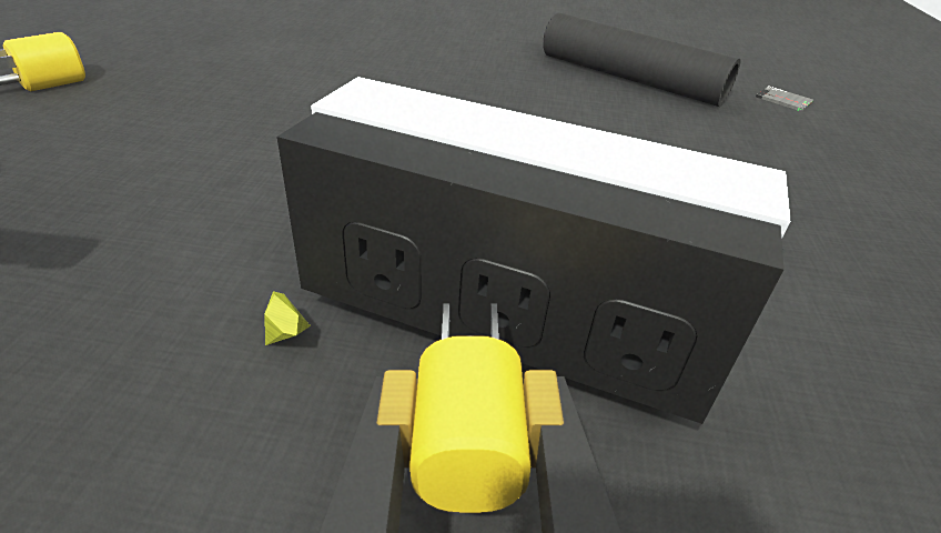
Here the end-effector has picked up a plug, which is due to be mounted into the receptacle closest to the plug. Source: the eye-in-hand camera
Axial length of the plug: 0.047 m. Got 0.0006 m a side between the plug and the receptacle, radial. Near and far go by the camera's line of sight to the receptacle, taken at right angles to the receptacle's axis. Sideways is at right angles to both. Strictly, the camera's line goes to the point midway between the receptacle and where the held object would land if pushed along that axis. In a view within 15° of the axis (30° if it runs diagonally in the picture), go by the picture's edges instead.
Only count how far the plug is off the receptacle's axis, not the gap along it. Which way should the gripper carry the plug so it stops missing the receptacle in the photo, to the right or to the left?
It should carry it to the right.

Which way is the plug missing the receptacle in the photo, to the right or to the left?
It's missing it to the left.

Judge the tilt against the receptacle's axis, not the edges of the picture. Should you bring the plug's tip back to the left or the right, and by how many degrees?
The right, 20.6°

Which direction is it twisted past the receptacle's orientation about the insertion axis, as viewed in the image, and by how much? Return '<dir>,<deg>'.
counterclockwise,3.8
